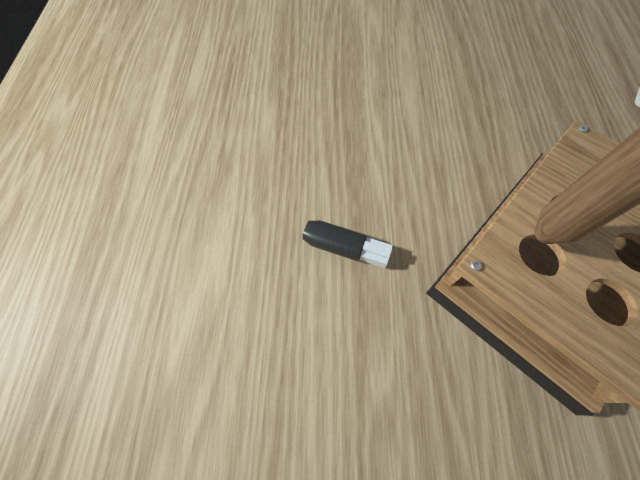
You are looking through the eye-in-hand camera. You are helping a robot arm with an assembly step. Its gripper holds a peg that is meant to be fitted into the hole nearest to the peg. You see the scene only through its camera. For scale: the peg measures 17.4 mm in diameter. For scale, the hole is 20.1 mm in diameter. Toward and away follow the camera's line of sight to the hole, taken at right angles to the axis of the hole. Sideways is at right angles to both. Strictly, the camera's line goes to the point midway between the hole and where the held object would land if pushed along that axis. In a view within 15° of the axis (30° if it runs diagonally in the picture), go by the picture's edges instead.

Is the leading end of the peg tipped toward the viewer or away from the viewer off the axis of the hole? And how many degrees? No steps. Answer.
0 degrees
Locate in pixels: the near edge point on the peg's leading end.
[537, 239]
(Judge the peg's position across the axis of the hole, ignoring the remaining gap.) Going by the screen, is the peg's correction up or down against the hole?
The correction is down on the screen.
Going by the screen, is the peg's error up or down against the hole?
The error is up on the screen.
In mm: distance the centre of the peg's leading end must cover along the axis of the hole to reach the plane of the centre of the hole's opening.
8.7 mm
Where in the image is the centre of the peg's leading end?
[545, 234]
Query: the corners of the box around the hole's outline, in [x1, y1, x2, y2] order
[518, 234, 565, 275]
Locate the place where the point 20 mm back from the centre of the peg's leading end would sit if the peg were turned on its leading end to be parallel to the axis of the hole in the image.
[581, 209]
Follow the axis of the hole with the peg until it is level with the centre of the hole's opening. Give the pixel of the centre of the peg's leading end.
[532, 243]
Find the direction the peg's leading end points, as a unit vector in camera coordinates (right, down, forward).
[-0.01, 0.44, 0.90]
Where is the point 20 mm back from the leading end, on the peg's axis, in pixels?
[580, 209]
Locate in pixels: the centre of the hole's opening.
[542, 254]
